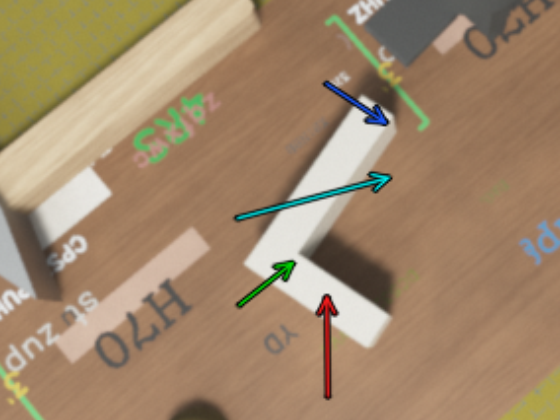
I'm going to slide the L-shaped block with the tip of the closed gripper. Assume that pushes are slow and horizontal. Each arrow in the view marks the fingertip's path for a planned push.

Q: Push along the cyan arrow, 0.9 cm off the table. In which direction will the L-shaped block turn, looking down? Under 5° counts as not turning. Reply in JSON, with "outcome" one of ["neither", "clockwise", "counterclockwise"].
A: {"outcome": "clockwise"}
